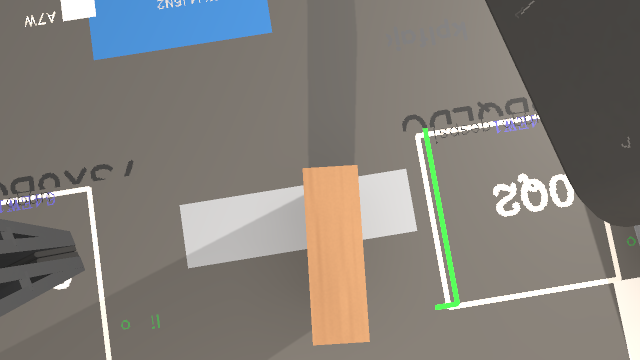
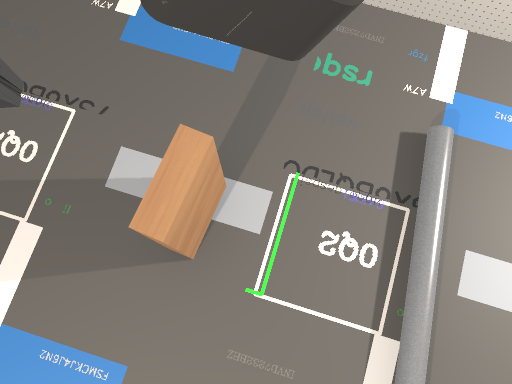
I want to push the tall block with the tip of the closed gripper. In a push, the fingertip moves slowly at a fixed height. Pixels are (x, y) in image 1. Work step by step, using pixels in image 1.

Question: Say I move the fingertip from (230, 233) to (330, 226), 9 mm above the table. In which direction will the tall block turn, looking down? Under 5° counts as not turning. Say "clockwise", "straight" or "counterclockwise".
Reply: Center of mass: (332, 249)
Looking along the push, its line passes 10 mm left of the center of mass.
Pushing on the left turns it clockwise.
Answer: clockwise
